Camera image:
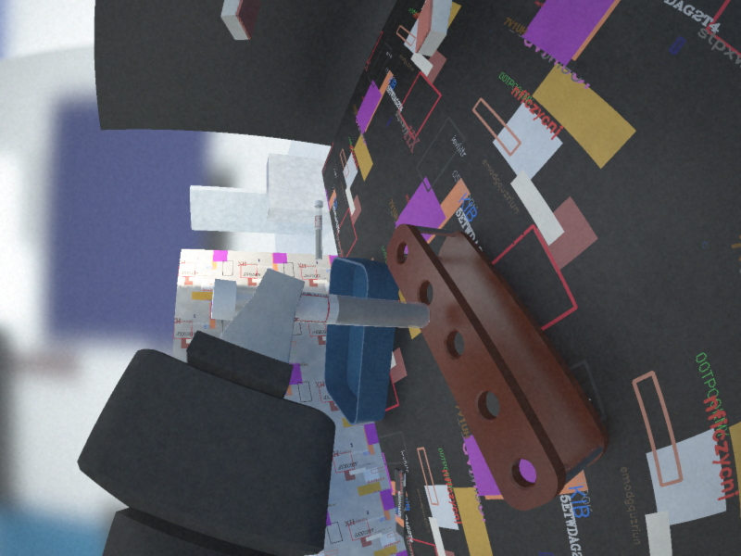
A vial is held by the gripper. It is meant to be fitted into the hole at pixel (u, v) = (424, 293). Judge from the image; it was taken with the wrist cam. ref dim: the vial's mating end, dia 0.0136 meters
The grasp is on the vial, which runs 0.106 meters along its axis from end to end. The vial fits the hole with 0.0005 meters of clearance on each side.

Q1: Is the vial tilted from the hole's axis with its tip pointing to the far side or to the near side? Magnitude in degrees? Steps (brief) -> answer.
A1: If it were straight, the vial would be seen about 54° from end-on
It's seen about 51° from end-on
Its tail end leans 54 - 51 = 3° to the near side, so its tip points to the far side
So: far side, 3°
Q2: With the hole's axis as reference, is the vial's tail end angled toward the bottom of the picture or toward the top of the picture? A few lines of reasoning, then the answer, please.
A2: Tip at (423, 315)
50 mm back along its center line: (338, 309)
If it were straight, that would be at (335, 319)
The difference has a component of 9.4 px toward the top of the picture
At about 2.15 px/mm, that's 9.4 / 2.15 = 4.4 mm
Its tail end leans asin(4.4 / 50) = 5° that way, so its tip points toward the bottom of the picture
So: up
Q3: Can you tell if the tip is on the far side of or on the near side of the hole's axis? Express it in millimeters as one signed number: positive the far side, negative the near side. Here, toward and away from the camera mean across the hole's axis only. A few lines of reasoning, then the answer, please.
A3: Tip at (423, 315), hole at (424, 293)
Gap along the axis ≈ 10.2 mm
Pushed straight in, it lands at (437, 314)
Its miss has a component of 12.7 px to the near side
Scale that way ≈ 1.04 px/mm
Offset = 12.7 / 1.04 = 12.2 mm
So: -12.2
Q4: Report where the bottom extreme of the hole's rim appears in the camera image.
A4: (425, 305)
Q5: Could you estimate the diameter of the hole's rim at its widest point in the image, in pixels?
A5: 24 px
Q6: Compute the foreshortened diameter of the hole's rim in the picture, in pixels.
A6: 14 px
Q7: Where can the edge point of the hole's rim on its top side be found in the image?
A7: (424, 281)
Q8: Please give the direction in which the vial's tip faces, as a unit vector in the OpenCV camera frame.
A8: [0.87, 0.11, 0.49]
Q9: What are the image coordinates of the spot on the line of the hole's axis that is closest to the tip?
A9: (410, 293)
